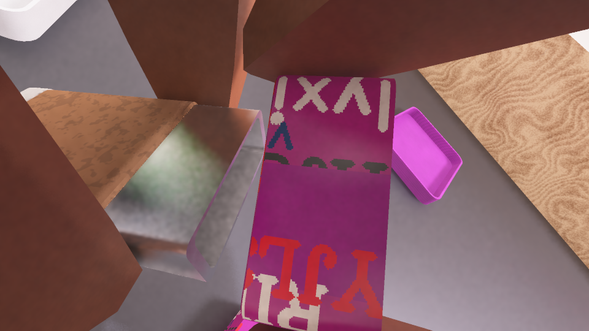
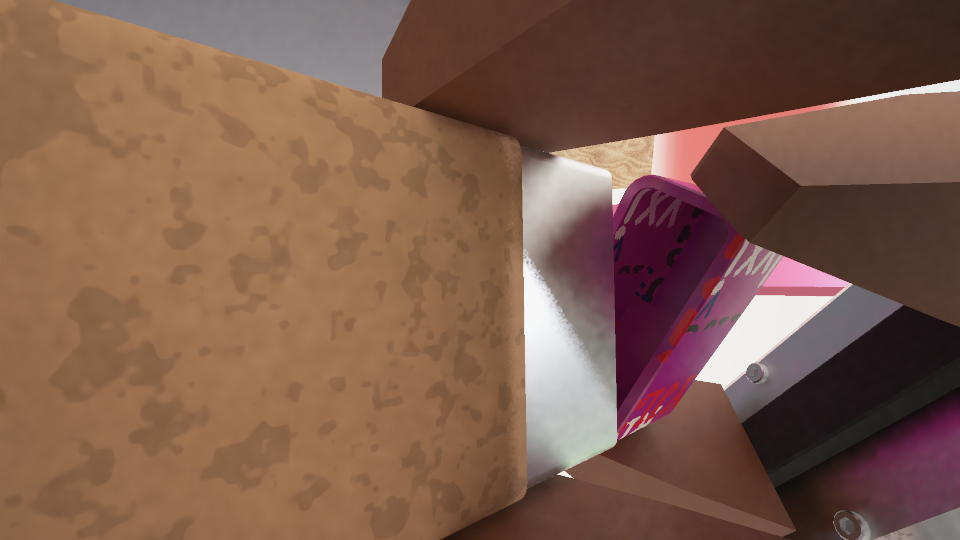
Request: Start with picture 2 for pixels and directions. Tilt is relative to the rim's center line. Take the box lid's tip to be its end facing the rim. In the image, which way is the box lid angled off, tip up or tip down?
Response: Tip down
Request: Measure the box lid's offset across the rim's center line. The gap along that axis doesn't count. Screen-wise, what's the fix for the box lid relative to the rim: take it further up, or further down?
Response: Take it further up on the screen.
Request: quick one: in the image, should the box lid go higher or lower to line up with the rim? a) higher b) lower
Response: a
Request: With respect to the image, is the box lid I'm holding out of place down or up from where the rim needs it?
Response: down
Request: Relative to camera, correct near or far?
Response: Far
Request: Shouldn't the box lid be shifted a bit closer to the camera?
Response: No
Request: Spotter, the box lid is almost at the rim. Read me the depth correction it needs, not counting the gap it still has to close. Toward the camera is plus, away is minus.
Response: -2 mm
